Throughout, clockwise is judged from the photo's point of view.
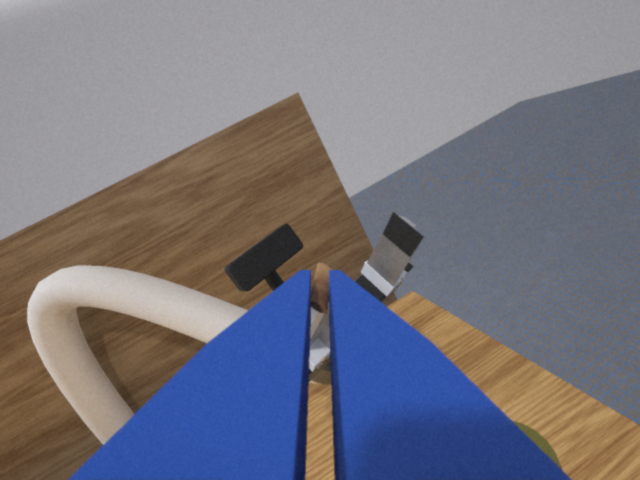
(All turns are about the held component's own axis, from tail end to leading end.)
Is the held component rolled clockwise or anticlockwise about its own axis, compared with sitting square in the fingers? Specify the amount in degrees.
Clockwise, 32 degrees
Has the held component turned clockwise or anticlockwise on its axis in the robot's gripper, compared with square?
Clockwise
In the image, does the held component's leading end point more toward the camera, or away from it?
Away
